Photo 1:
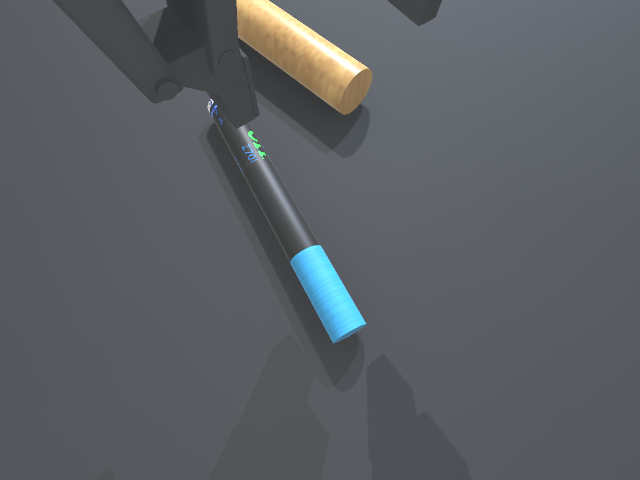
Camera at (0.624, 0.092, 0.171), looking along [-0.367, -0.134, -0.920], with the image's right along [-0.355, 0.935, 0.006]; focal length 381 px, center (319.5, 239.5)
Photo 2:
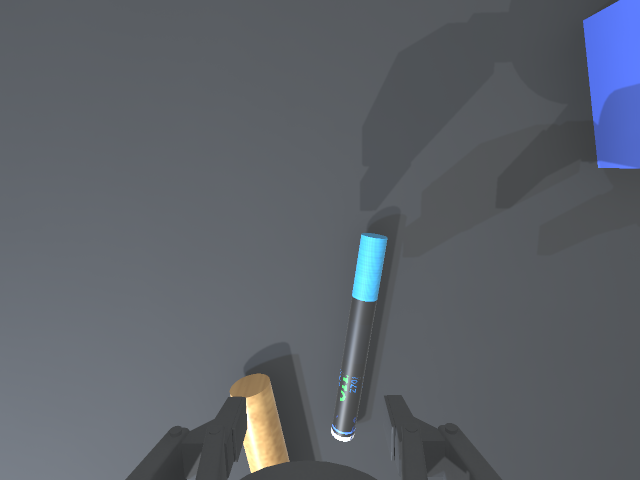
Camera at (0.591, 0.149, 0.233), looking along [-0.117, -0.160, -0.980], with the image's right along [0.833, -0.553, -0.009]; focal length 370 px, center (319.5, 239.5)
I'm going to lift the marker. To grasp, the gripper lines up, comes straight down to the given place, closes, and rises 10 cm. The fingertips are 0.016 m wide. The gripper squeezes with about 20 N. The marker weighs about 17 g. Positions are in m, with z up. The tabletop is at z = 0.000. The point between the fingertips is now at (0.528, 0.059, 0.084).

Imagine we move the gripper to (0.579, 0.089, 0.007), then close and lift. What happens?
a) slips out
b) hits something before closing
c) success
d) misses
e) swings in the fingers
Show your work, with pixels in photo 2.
Open fingertips: (310, 257) and (409, 255)
Their height above the table: 0.007 m
Way in: clear.
The fingers overlap it by 0.009 m from their tips.
Width at the pads: 0.016 m
Once gripped, the pads press on it head-on.
Weight: about 17 g
Center of mass: (357, 339), 0.056 m horizontally from the middle of where it's gripped
The pads can hold that.
Answer: c
